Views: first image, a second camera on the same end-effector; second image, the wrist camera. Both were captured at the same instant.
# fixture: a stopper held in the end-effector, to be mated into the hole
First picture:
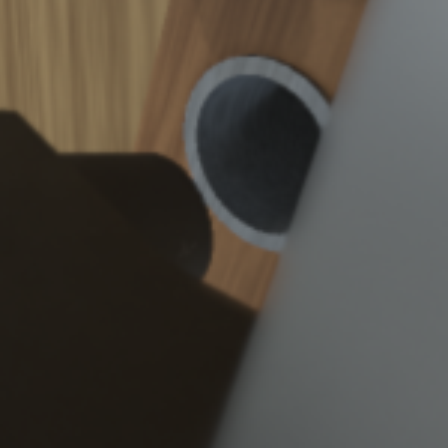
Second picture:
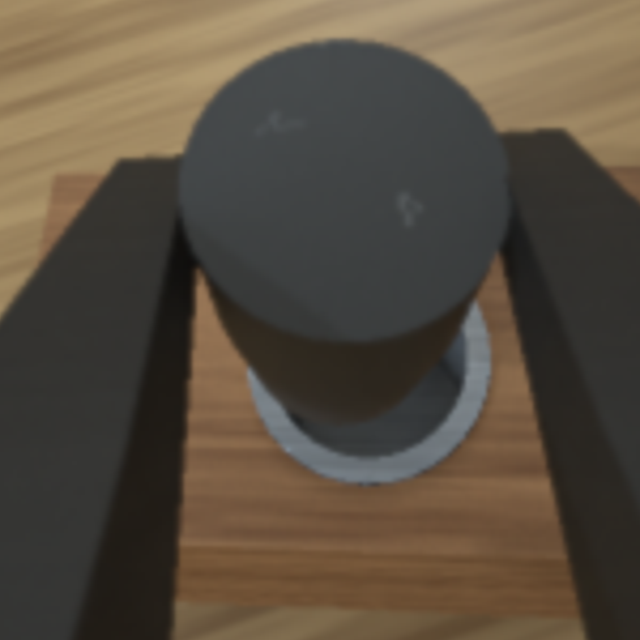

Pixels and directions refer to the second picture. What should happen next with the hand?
Swing the stopper's rear end 6.0° to the left, pivoting on its leading end. Shift the stopper 2.4 mm to the right and 4.0 mm further from the camera. Then slide it straight in.
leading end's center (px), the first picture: [156, 222]
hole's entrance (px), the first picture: [257, 155]
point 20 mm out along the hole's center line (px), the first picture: [148, 190]
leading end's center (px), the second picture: [337, 328]
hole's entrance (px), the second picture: [367, 351]
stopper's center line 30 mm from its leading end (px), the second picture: [343, 194]
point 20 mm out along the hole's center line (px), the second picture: [353, 291]
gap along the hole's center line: 22.0 mm
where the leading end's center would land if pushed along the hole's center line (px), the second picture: [355, 390]
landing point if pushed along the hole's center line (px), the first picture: [279, 180]
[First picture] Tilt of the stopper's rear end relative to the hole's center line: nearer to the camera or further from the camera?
nearer
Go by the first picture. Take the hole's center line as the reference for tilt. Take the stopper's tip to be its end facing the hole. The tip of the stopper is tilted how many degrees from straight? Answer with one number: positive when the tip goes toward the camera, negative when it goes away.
-4.3°
